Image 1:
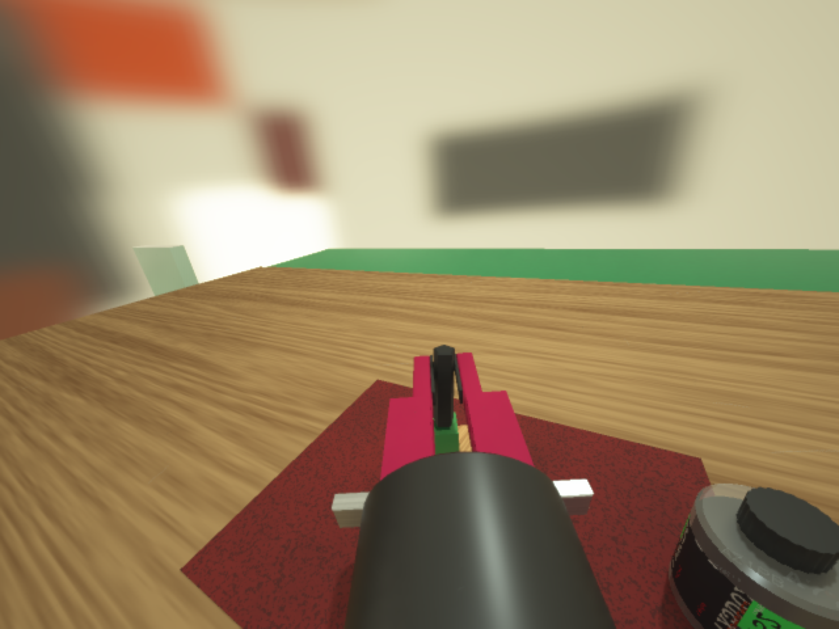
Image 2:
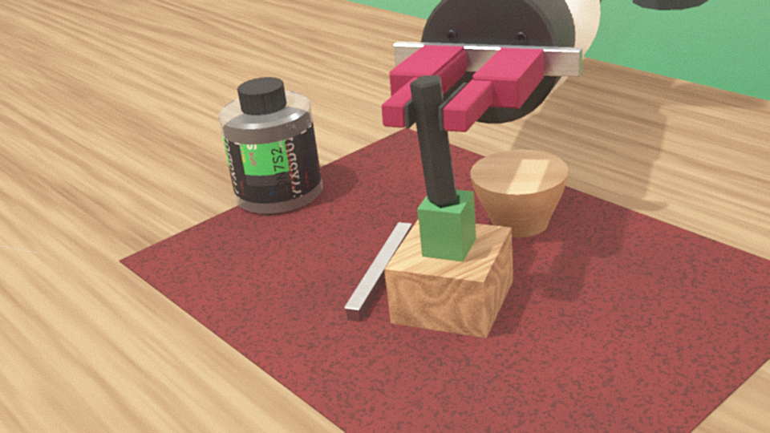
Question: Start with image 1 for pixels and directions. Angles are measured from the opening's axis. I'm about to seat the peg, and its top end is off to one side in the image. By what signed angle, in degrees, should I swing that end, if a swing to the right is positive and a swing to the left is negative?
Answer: -4°
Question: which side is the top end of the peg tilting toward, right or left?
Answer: right
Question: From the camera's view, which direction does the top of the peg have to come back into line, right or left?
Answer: Left
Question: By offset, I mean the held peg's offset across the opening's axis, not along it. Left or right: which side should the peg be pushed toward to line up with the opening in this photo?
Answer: left
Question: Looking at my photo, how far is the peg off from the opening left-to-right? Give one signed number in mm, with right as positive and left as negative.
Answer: +1 mm
